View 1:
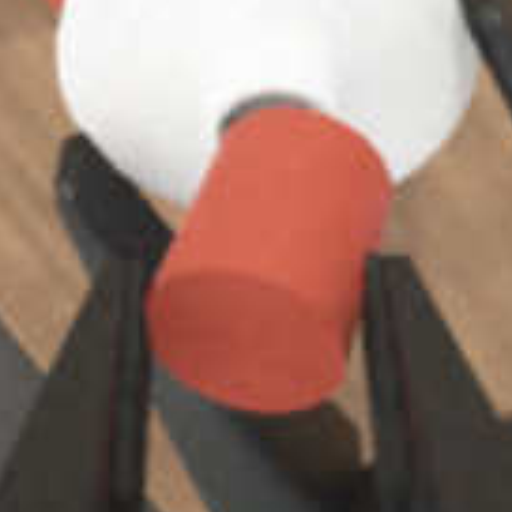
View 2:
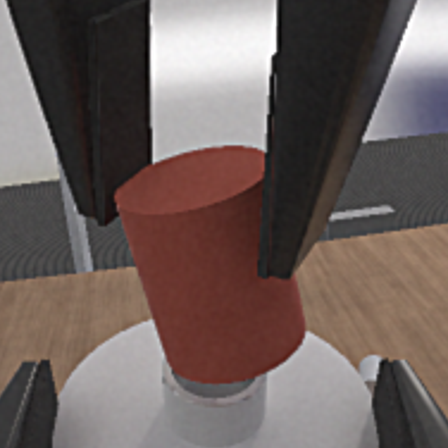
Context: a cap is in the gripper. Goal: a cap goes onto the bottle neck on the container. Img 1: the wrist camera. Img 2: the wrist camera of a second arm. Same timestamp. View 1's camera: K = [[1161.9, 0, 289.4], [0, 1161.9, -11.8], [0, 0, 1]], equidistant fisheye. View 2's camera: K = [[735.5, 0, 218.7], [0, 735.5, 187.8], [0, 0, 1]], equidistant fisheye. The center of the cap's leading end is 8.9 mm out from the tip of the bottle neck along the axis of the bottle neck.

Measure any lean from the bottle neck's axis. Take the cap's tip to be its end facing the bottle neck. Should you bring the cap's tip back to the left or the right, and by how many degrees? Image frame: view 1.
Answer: The left, 16°

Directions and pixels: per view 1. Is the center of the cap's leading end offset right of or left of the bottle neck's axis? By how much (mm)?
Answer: Right, 4 mm

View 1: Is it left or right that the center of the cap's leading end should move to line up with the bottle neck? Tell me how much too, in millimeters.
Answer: Left, 4 mm

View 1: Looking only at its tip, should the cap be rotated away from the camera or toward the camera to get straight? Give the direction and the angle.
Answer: Toward the camera, 4°
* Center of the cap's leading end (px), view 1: (303, 179)
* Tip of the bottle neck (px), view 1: (272, 137)
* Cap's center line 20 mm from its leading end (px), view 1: (267, 277)
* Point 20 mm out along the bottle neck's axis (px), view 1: (276, 236)
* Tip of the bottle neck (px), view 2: (214, 365)
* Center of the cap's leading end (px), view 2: (235, 339)
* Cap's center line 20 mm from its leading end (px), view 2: (209, 242)
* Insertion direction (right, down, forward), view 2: [0.00, 0.84, 0.54]
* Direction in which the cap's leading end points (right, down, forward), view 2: [0.23, 0.90, 0.37]
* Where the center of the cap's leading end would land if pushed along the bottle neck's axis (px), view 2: (234, 373)
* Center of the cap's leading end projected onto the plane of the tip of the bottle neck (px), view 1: (300, 137)
